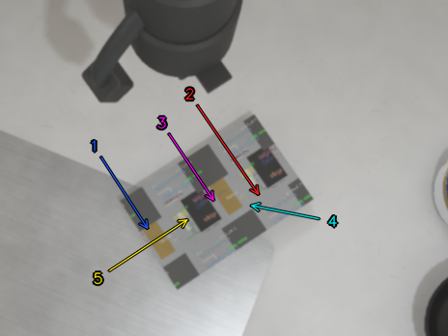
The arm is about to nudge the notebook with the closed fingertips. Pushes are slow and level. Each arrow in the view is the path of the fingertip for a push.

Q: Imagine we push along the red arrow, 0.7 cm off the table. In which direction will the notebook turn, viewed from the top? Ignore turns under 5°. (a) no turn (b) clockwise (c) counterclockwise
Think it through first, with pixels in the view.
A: The push goes from (197, 105) to (258, 194).
In the view, it goes mostly down.
The center of mass is at (216, 200).
The push's line passes right of the center of mass.
Pushing down, right of the center of mass, turns it clockwise.
Answer: b
